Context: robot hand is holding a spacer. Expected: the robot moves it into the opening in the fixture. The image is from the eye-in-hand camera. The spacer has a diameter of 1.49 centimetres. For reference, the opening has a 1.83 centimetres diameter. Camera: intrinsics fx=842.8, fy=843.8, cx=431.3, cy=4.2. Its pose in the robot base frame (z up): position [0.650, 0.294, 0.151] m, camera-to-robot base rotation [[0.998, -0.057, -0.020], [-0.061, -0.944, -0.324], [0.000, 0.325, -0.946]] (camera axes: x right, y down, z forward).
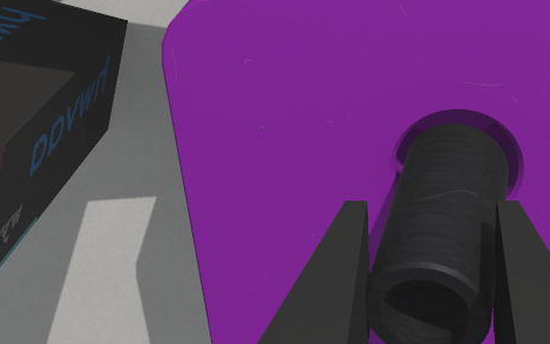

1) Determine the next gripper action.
Tilt the spacer's rear end 9 degrees right and 6 degrees to the near side, pivoting on its tip. Move the spacer 1 mm to the far side. Then push it straight in.

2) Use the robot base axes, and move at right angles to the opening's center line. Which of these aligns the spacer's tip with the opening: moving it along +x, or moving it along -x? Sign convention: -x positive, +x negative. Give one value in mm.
0

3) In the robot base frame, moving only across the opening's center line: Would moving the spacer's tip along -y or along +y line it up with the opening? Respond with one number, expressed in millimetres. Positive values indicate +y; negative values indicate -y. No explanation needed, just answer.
-1

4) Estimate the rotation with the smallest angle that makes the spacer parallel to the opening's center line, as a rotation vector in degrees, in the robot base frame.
[-6, 9, 0]

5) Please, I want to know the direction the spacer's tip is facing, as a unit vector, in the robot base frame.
[0.16, 0.10, -0.98]

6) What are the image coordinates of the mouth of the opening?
(456, 170)

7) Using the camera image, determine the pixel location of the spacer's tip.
(457, 167)

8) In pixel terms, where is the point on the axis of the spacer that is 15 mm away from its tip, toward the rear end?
(442, 236)

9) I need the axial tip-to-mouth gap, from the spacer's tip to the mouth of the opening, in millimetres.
2

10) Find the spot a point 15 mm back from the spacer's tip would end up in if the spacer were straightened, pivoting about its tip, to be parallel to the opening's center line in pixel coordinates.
(460, 227)

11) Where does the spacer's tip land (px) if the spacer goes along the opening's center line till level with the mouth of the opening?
(456, 162)
